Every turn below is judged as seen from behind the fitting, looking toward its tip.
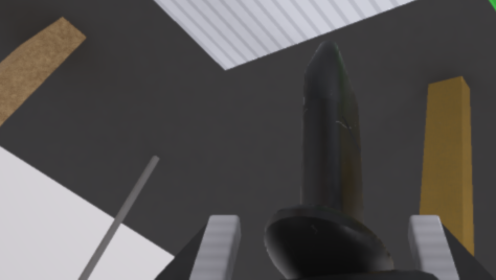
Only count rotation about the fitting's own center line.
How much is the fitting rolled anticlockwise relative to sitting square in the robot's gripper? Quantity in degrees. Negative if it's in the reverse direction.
16.8
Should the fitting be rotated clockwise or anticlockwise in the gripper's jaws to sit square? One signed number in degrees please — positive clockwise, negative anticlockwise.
16.8
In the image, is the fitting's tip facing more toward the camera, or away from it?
Away
